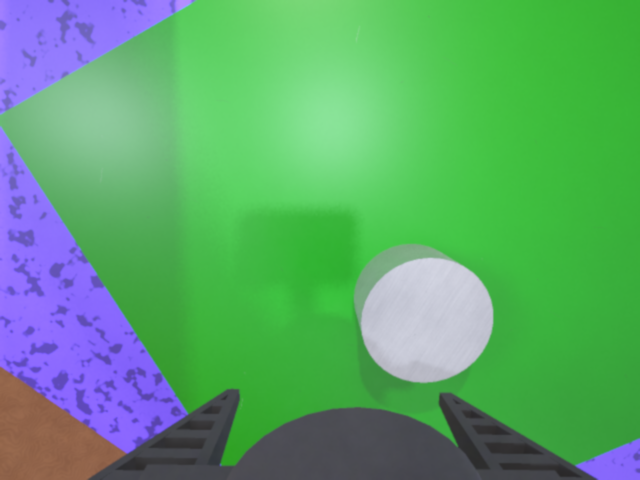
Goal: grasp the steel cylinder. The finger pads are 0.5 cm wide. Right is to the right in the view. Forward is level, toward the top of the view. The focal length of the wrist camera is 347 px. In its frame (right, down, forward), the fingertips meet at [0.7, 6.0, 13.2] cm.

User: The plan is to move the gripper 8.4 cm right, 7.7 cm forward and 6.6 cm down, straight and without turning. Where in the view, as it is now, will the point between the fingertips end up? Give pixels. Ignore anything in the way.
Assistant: [492, 187]

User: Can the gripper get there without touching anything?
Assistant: Yes

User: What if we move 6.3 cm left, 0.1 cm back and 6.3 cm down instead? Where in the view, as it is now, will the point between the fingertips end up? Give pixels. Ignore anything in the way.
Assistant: [219, 328]

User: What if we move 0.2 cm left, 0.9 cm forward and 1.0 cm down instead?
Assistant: [332, 362]

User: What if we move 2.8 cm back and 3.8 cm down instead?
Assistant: [334, 400]
